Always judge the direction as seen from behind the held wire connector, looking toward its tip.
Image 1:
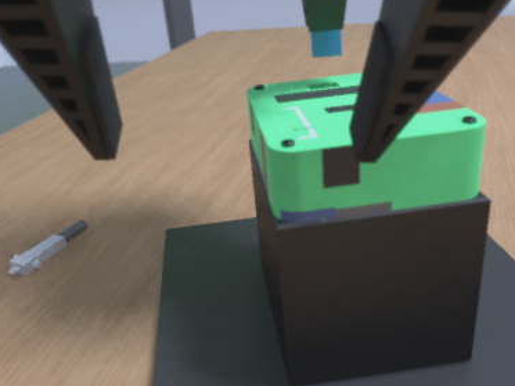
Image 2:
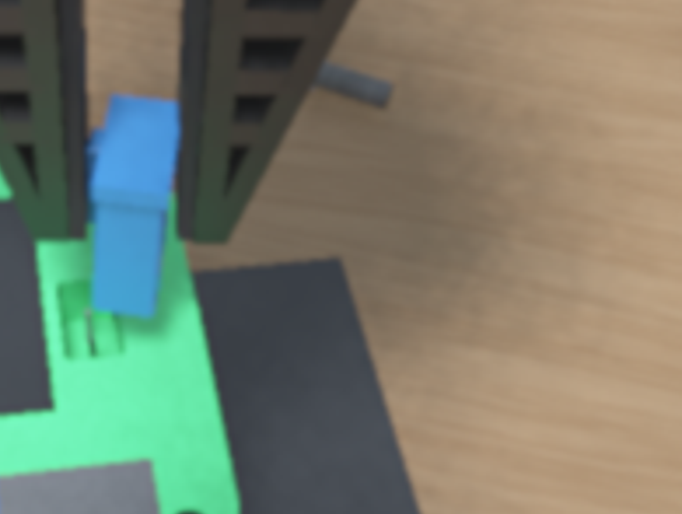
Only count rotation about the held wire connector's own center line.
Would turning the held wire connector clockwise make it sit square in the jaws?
no
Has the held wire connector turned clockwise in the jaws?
yes
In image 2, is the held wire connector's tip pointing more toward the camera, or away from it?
away
